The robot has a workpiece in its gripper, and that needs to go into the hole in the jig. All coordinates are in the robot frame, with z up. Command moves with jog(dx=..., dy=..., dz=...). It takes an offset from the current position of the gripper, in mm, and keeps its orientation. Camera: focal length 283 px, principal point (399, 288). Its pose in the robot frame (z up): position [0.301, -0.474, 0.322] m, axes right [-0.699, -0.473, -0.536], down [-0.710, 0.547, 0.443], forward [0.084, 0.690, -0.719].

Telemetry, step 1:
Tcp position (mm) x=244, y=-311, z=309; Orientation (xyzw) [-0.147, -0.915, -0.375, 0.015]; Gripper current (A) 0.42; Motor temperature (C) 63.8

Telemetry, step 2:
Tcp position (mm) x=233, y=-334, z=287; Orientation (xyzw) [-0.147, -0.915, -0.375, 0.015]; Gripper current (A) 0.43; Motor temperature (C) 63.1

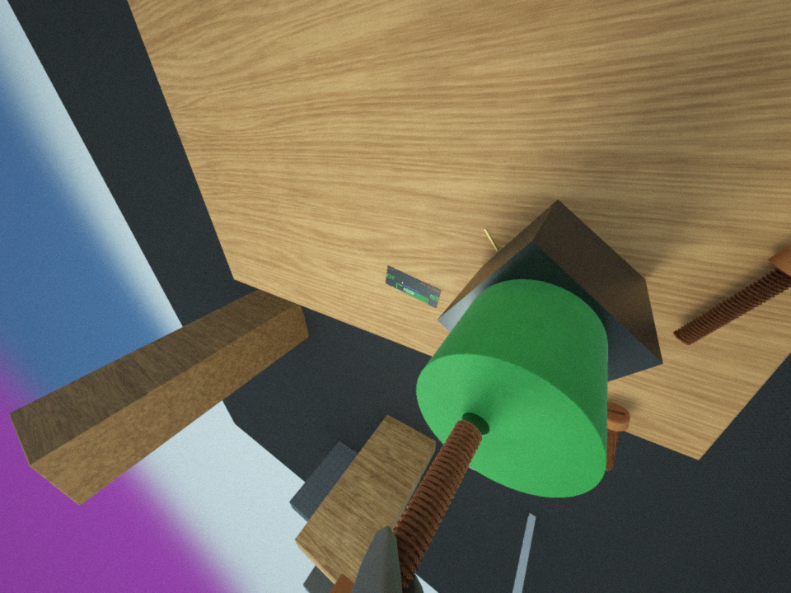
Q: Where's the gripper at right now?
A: x=233, y=-334, z=287
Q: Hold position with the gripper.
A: jog(dx=0, dy=0, dz=0)
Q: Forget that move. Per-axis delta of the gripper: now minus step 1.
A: x=-11, y=-23, z=-22
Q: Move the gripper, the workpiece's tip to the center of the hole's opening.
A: jog(dx=-2, dy=0, dz=-7)
